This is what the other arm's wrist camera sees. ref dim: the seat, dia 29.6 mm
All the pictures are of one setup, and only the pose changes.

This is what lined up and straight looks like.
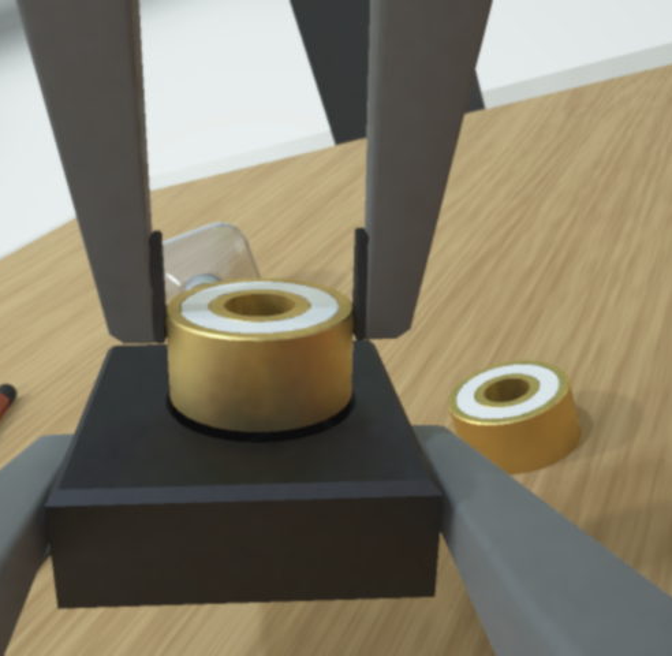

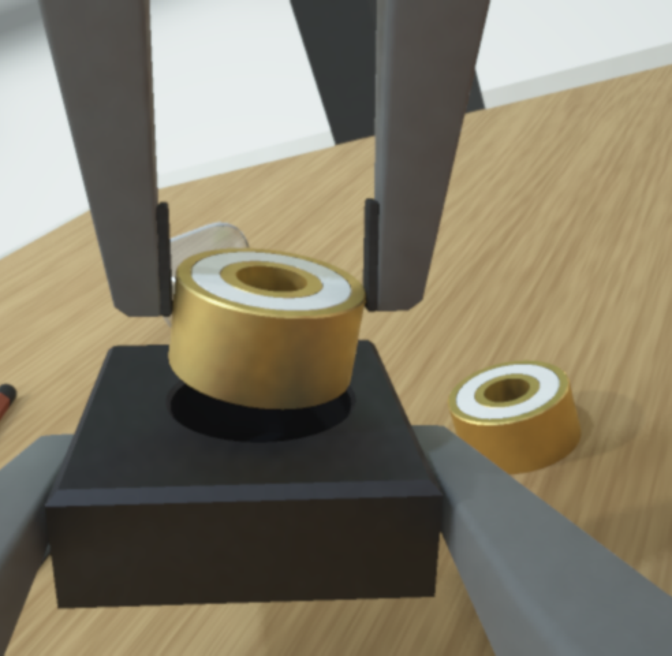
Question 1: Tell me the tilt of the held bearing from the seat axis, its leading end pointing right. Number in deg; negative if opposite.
-7.6

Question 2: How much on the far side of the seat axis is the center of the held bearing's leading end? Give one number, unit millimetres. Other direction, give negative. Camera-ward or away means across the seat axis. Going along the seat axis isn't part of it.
0

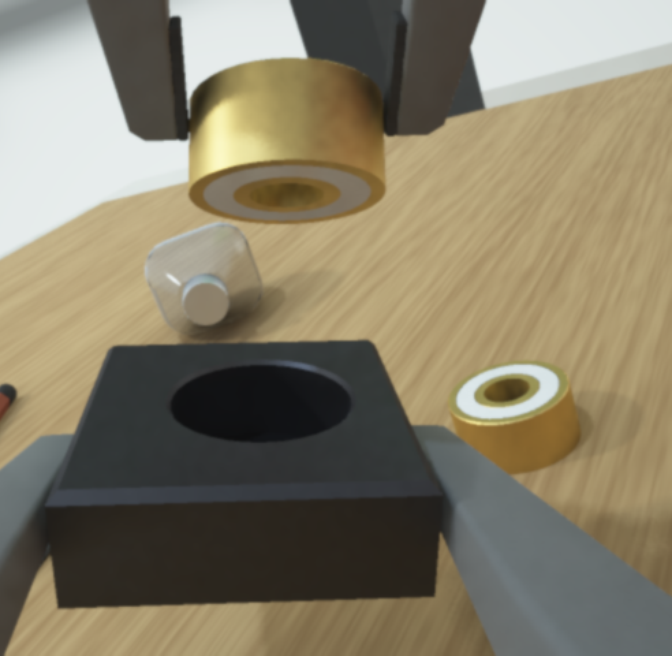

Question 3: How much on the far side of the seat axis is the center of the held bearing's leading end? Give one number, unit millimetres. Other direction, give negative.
1

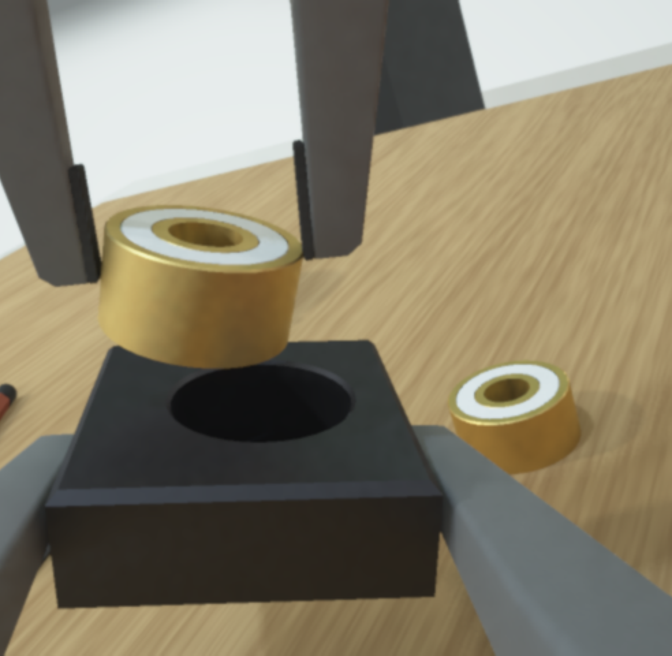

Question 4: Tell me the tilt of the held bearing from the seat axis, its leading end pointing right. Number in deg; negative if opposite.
-8.9

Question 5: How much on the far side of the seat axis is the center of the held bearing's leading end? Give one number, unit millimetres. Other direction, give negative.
-2

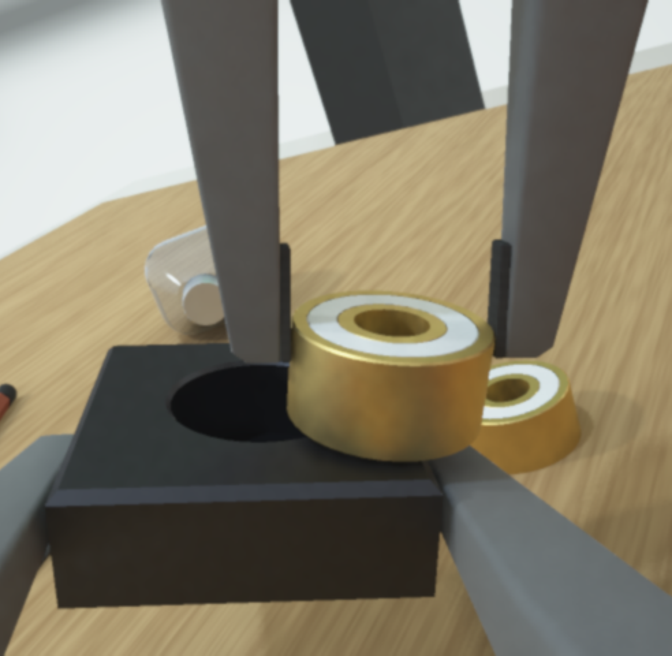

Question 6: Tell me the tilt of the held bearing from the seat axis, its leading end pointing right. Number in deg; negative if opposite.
-2.7

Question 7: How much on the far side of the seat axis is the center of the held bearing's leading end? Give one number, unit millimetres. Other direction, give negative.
-7

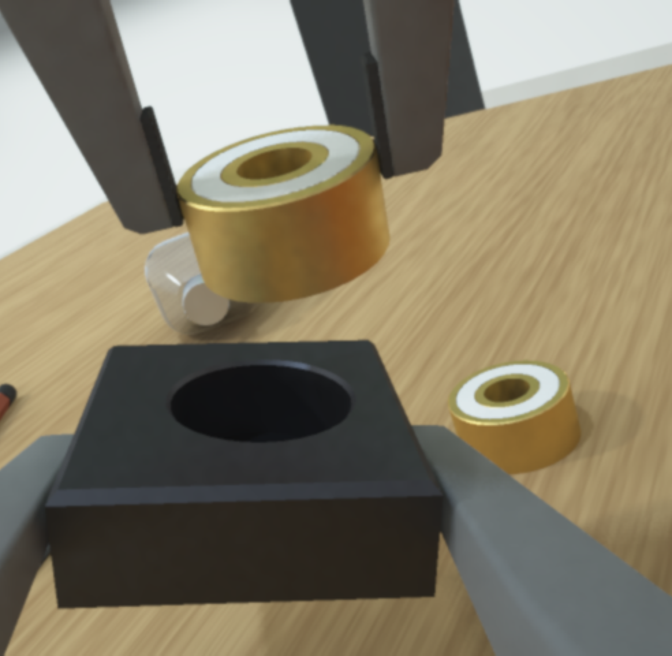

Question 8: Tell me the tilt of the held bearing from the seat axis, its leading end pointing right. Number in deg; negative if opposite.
11.9

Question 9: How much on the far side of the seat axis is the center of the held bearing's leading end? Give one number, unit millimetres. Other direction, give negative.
1
